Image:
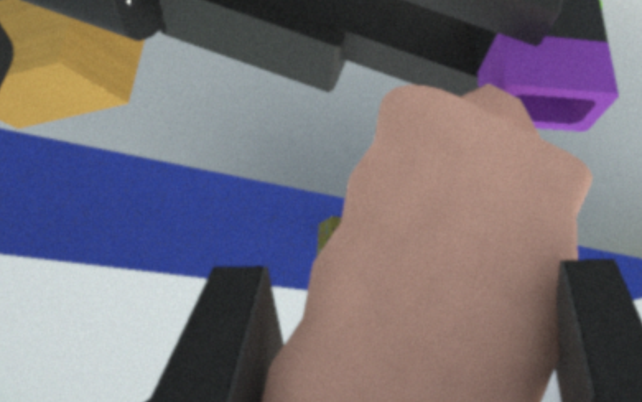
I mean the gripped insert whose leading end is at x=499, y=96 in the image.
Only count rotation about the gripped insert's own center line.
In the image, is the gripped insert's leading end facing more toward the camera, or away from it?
away
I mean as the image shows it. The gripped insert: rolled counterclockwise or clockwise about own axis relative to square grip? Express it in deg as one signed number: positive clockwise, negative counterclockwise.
24
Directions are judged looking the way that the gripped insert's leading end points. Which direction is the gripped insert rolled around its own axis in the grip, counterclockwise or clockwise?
clockwise
